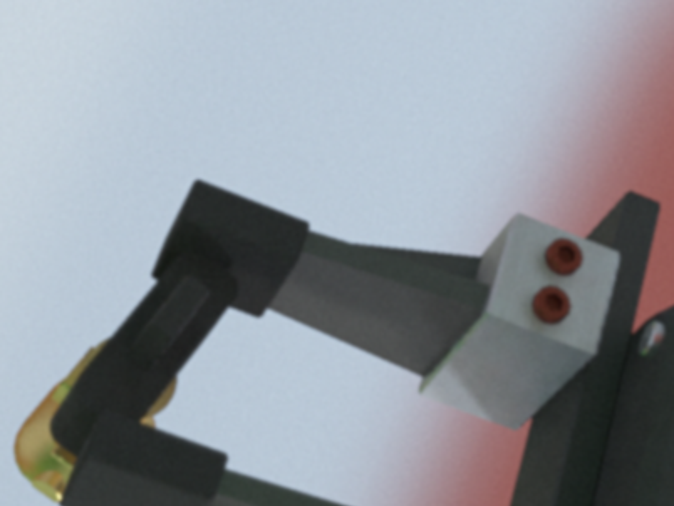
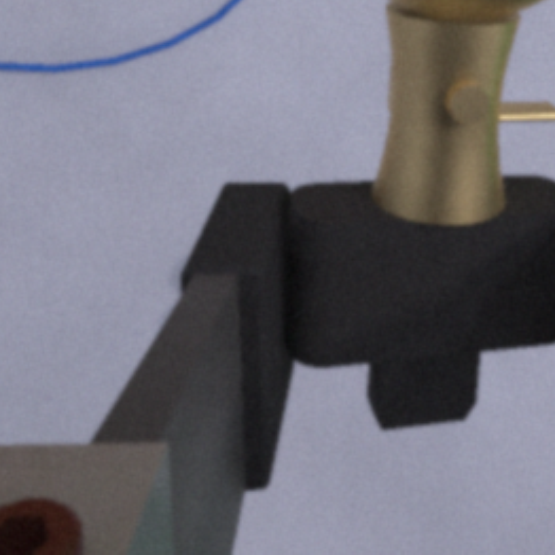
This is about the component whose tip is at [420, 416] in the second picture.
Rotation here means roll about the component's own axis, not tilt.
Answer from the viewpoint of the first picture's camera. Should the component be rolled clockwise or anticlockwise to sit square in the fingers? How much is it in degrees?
Anticlockwise, 16°
